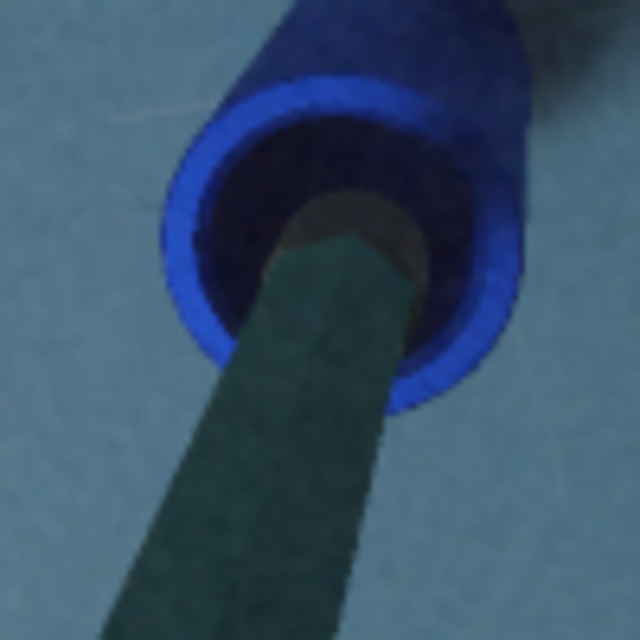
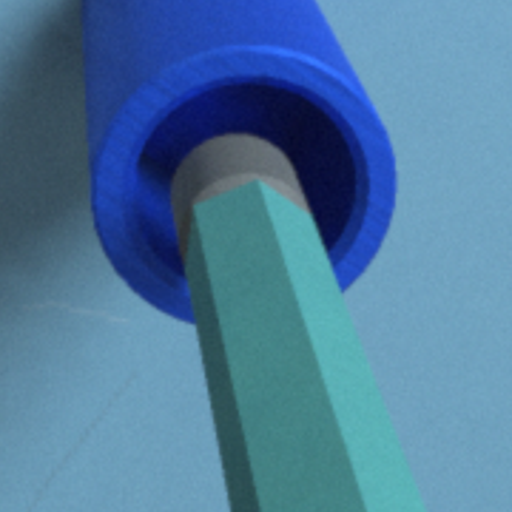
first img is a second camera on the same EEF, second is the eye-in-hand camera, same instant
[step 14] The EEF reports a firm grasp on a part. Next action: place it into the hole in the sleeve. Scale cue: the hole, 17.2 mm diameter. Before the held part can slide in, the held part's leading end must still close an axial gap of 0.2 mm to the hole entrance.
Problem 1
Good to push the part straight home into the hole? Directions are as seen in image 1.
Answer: Yes. It's lined up and straight, so slide it straight in.
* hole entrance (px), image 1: (338, 248)
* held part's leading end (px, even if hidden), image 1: (354, 257)
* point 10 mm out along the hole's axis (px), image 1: (322, 293)
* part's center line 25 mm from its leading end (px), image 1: (310, 389)
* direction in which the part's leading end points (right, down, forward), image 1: [0.23, -0.19, 0.96]
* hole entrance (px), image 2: (247, 193)
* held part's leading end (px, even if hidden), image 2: (233, 190)
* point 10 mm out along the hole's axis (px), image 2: (261, 243)
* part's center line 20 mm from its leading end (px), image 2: (263, 296)
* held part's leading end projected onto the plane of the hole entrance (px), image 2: (232, 189)
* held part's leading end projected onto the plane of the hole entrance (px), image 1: (354, 256)
